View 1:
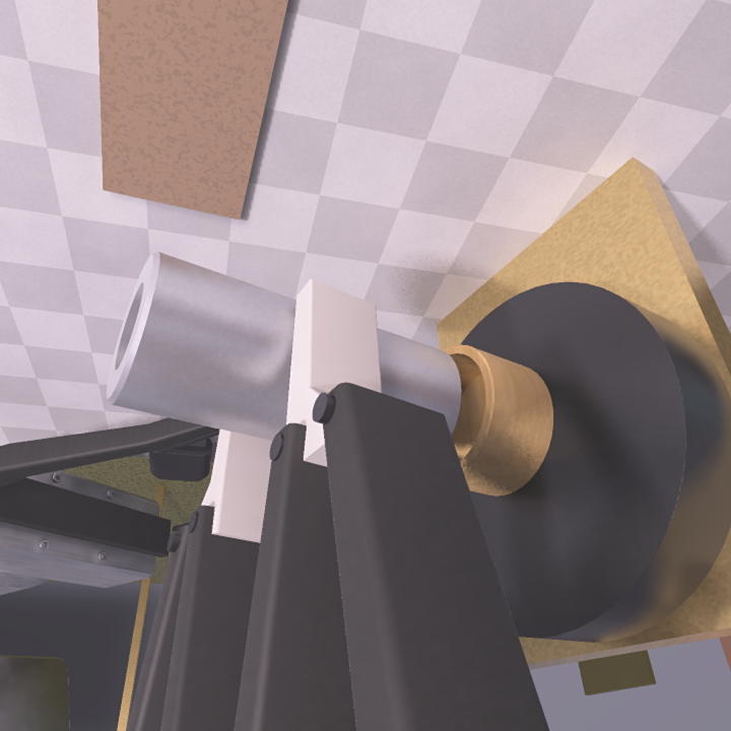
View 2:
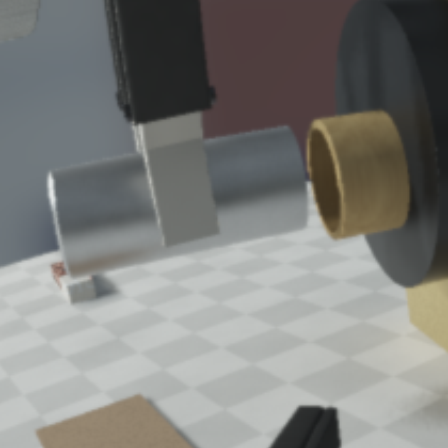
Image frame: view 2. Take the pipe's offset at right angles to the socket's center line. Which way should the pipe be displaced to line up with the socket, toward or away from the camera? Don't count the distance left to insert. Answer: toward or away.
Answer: toward
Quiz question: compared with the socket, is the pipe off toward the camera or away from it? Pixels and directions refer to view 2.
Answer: Away from it
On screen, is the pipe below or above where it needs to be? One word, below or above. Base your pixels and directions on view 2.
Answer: above
